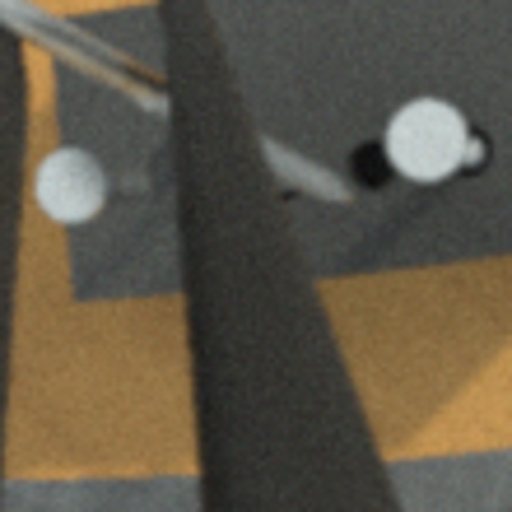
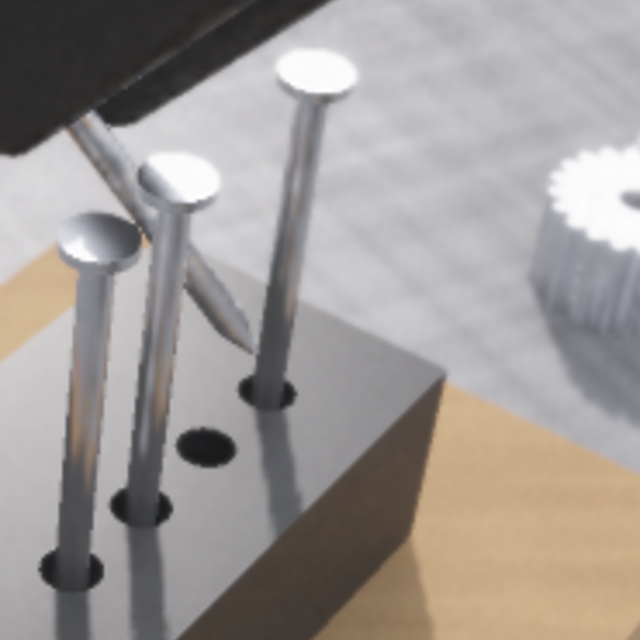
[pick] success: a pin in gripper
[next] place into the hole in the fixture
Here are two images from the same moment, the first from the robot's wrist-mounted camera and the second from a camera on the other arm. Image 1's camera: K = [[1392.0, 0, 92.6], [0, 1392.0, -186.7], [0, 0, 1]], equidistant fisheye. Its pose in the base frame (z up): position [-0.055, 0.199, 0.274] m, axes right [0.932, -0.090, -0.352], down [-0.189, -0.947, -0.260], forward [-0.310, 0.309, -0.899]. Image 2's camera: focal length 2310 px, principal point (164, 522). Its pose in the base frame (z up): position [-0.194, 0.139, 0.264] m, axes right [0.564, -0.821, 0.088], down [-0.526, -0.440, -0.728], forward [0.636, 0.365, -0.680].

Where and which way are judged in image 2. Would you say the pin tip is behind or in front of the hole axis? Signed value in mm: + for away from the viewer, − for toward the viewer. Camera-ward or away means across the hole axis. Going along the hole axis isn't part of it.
-2

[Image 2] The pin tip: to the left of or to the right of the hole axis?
Right

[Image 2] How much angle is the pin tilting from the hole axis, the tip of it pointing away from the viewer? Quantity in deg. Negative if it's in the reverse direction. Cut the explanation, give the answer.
13

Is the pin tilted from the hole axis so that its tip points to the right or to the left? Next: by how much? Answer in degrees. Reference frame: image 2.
Right, 32°

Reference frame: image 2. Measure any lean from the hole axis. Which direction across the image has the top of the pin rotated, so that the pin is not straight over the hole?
Left
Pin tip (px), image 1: (352, 199)
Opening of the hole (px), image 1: (372, 165)
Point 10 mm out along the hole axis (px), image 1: (353, 163)
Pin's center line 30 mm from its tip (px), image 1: (95, 59)
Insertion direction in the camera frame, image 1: [0.35, 0.26, 0.90]
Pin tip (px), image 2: (254, 354)
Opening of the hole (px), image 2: (206, 447)
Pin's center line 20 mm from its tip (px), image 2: (123, 177)
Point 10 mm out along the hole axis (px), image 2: (219, 347)
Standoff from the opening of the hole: 11 mm
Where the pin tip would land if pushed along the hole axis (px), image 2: (238, 465)
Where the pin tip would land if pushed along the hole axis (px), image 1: (374, 199)

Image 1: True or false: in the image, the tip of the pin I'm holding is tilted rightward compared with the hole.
True

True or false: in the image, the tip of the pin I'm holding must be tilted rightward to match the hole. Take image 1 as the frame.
False
